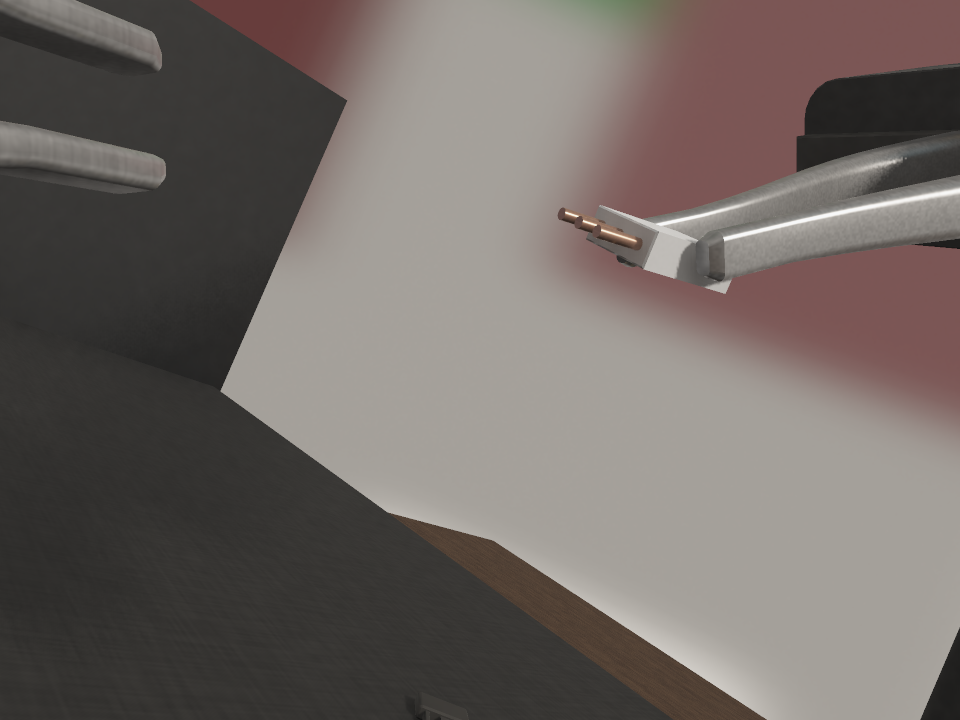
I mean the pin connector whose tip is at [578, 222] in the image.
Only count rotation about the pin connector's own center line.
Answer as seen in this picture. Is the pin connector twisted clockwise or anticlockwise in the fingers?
clockwise

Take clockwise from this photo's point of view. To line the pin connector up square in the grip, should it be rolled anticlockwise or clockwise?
anticlockwise

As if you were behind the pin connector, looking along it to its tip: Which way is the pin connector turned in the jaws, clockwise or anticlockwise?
anticlockwise

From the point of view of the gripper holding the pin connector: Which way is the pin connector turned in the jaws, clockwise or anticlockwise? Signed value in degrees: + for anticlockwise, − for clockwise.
12
